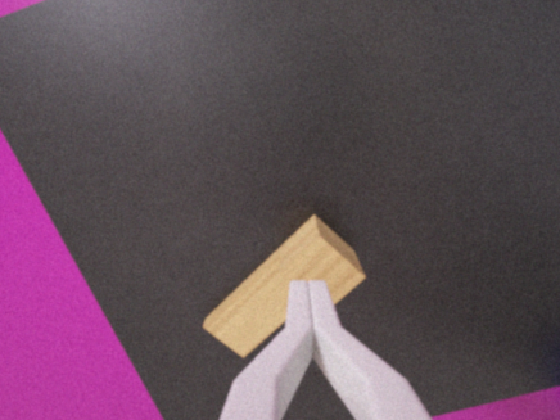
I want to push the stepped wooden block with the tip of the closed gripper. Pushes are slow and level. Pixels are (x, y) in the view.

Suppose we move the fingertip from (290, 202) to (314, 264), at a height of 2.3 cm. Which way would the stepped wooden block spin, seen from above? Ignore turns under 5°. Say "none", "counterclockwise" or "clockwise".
clockwise
